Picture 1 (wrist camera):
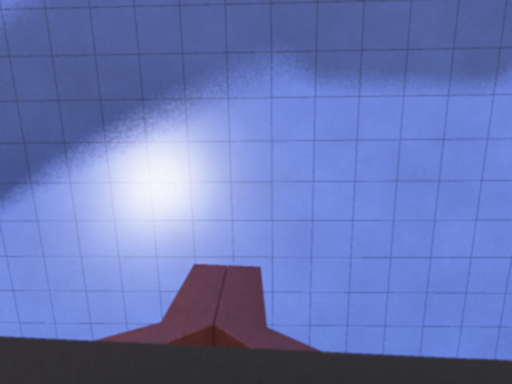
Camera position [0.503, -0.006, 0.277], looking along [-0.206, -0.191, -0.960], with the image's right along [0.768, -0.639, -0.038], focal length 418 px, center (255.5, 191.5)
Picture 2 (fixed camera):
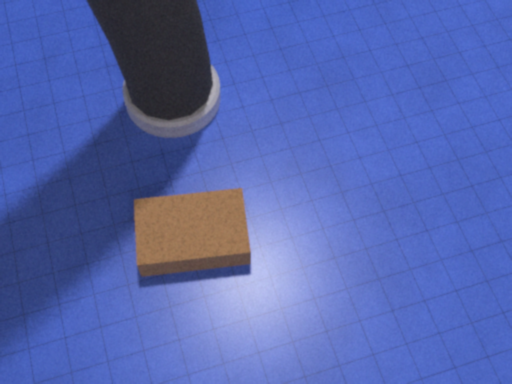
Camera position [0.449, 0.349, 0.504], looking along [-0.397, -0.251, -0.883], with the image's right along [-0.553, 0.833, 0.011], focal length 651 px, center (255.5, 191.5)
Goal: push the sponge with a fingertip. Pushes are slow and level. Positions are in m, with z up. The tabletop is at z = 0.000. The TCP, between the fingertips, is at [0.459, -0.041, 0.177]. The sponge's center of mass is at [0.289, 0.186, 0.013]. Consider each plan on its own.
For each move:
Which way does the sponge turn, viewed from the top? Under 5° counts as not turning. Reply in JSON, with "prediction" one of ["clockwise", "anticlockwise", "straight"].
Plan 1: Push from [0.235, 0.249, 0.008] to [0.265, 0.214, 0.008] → {"prediction": "straight"}
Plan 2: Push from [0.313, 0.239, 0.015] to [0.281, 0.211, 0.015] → {"prediction": "anticlockwise"}
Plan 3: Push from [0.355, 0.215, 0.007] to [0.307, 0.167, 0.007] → {"prediction": "clockwise"}
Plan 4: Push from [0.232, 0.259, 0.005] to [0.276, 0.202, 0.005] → {"prediction": "straight"}
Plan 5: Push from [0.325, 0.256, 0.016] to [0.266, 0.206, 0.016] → {"prediction": "anticlockwise"}
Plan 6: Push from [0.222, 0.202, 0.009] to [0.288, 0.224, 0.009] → {"prediction": "clockwise"}
